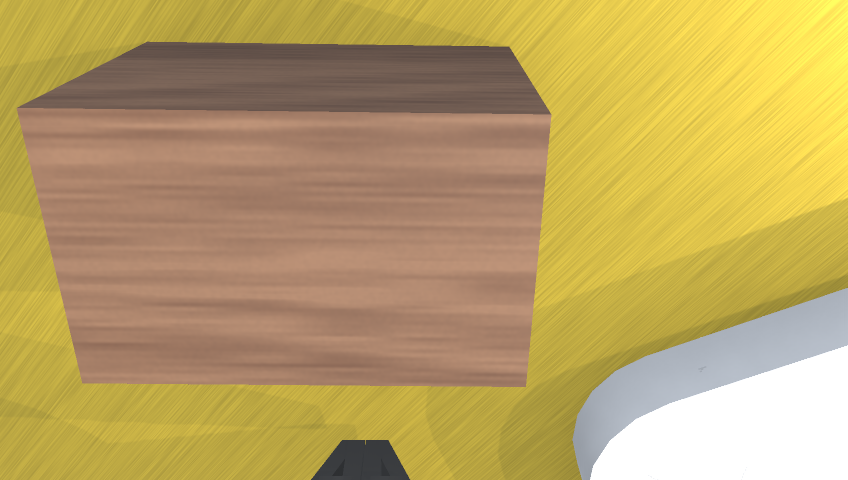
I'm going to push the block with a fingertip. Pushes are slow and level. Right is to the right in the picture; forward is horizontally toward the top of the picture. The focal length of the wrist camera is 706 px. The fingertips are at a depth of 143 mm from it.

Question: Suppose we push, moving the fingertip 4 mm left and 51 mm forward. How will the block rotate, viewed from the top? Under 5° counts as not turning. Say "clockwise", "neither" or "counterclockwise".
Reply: neither

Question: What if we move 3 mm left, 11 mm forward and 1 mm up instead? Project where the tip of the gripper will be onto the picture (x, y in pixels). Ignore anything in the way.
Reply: (345, 412)
